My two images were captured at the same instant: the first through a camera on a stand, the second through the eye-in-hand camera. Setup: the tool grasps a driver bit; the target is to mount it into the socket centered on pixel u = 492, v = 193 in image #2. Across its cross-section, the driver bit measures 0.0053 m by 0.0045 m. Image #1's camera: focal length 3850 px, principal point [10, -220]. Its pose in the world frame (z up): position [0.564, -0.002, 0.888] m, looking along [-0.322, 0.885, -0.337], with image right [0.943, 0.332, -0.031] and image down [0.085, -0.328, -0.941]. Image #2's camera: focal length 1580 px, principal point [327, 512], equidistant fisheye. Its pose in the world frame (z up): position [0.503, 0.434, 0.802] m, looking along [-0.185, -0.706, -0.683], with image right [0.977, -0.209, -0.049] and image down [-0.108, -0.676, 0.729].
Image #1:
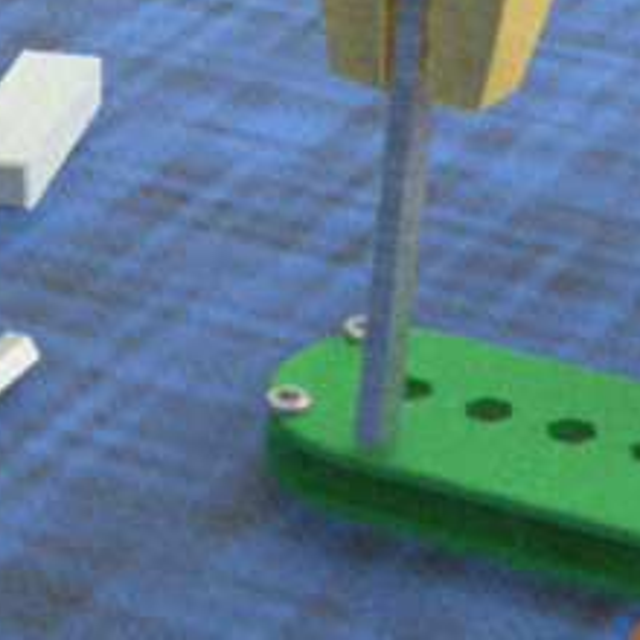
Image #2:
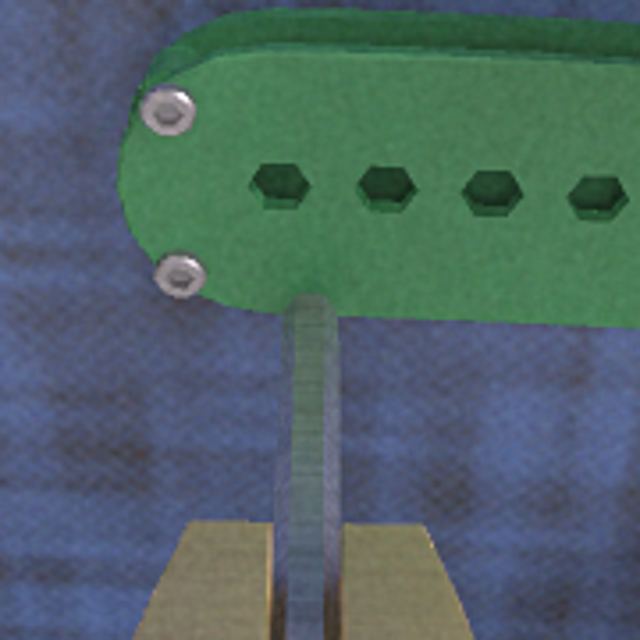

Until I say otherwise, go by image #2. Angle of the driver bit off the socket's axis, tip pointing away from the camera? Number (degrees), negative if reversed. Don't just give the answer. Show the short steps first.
Tip at [310, 312]
30 mm back along its center line: [306, 520]
If it were straight, that would be at [289, 551]
The difference has a component of 29.8 px closer to the camera
At about 8.47 px/mm, that's 29.8 / 8.47 = 3.5 mm
Its rear end leans asin(3.5 / 30) = 7° that way, so its tip points farther from the camera
So: 7
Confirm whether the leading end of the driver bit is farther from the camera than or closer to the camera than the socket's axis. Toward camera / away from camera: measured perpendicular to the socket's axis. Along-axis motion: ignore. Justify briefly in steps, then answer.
Image #2: tip at [310, 312], socket at [492, 193]
Image #1: tip at [375, 438], socket at [571, 430]
Let g be the gap along the axis, d the offset away from image #2's camera, and s the offset to the right in image #2
s ≈ -16.3 mm
In image #2 it looks 10.2 mm out along the axis: 0.58 g + 0.81 d + 0.08 s = 10.2
In image #1 it looks -1.7 mm out along the axis: 0.87 g - 0.45 d - 0.19 s = -1.7
Solving: g = 1.3 mm, d = 13.2 mm
So: farther
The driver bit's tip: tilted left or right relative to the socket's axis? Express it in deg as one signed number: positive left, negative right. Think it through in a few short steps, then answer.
Tip at [310, 312]
30 mm back along its center line: [306, 520]
If it were straight, that would be at [289, 551]
The difference has a component of 18.1 px right
At about 12.56 px/mm, that's 18.1 / 12.56 = 1.4 mm
Its rear end leans asin(1.4 / 30) = 3° that way, so its tip points left
So: 3
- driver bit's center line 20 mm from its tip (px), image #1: [394, 259]
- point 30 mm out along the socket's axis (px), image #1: [576, 171]
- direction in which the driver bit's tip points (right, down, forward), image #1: [-0.07, 0.96, 0.26]
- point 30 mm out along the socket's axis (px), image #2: [504, 426]
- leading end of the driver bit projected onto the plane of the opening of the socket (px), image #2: [311, 303]
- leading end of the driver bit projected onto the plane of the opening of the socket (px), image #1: [375, 450]
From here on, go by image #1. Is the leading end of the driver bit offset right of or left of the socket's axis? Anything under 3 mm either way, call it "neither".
left
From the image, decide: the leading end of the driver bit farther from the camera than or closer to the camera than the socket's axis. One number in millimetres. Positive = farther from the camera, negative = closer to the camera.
-5.4
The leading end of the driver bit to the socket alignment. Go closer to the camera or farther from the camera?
farther
